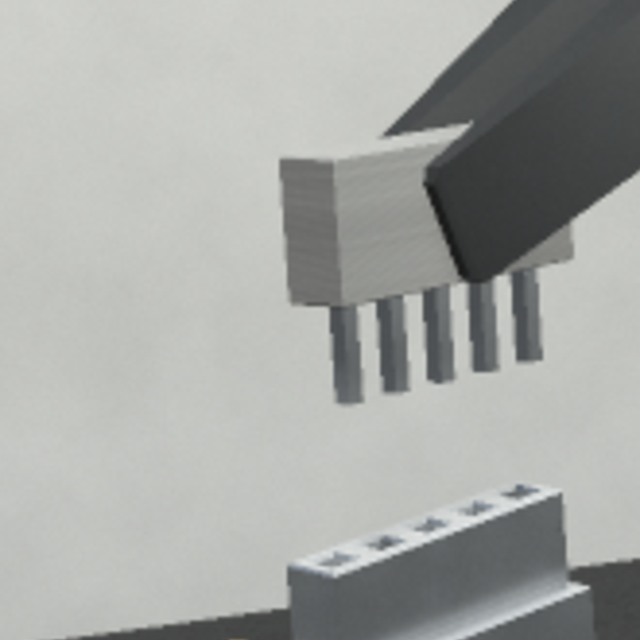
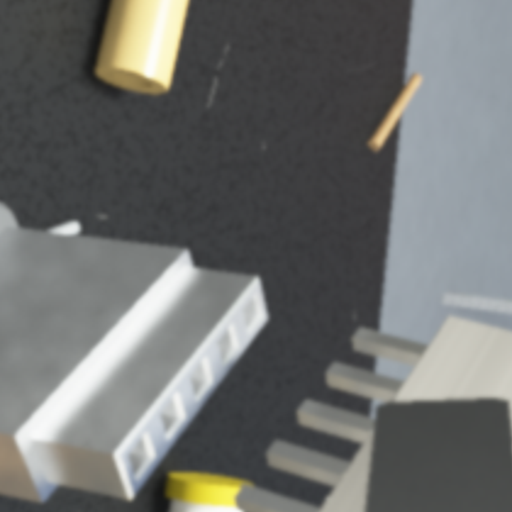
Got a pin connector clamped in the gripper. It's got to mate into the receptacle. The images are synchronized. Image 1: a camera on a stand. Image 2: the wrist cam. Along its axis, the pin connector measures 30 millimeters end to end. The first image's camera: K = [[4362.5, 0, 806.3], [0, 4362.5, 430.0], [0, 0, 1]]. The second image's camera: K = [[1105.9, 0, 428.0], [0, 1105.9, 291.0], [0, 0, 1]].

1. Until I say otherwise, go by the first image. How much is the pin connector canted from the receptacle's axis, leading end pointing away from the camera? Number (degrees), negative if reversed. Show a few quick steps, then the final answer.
Leading end at [441, 381]
30 mm back along its center line: [425, 138]
If it were straight, that would be at [423, 142]
The difference has a component of 5.5 px away from the camera
At about 1.75 px/mm, that's 5.5 / 1.75 = 3.1 mm
Its rear end leans asin(3.1 / 30) = 6° that way, so its leading end points toward the camera
Answer: -6

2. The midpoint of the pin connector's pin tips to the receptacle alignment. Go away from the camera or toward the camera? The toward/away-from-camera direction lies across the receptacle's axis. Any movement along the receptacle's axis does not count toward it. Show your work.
The first image: leading end at [441, 381], receptacle at [427, 525]
The second image: leading end at [302, 411], receptacle at [201, 379]
Let g be the gap along the axis, d the offset away from the first image's camera, and s the offset to the right in the first image
s ≈ 3.1 mm
In the first image it looks 17.4 mm out along the axis: 0.96 g + 0.3 d = 17.4
In the second image it looks 2.0 mm across the axis (down is positive): 1.0 d = 2.0
Solving: g = 17.5 mm, d = 2.0 mm
Answer: Toward

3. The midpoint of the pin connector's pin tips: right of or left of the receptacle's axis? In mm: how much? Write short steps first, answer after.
Leading end at [441, 381], receptacle at [427, 525]
Gap along the axis ≈ 17.7 mm
Pushed straight in, it lands at [452, 518]
Its miss has a component of 25.3 px right
Scale that way ≈ 8.13 px/mm
Offset = 25.3 / 8.13 = 3.1 mm
Answer: Right, 3.1 mm
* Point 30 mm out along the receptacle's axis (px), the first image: [408, 289]
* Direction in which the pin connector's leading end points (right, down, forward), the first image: [0.05, 0.98, 0.18]
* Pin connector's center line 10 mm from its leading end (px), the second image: [370, 431]
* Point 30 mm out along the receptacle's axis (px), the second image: [399, 412]
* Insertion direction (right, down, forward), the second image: [-0.94, -0.12, 0.32]
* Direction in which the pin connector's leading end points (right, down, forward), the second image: [-0.91, -0.22, 0.34]
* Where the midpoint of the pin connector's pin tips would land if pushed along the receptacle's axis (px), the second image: [187, 391]
